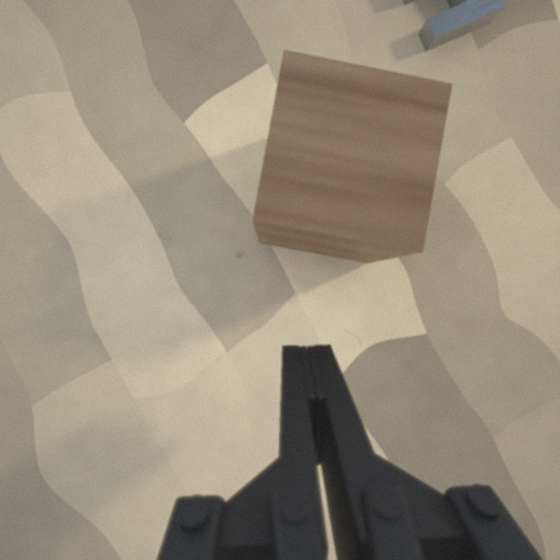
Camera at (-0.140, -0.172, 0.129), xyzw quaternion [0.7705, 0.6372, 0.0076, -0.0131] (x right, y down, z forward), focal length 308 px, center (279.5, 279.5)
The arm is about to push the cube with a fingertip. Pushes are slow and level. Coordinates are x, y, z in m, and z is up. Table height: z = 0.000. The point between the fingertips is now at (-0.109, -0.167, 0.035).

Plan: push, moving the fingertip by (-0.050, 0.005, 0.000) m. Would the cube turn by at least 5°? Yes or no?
Yes

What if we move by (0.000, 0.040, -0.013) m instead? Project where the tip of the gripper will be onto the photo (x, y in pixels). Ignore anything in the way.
(413, 343)

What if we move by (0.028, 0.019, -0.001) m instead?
(380, 452)
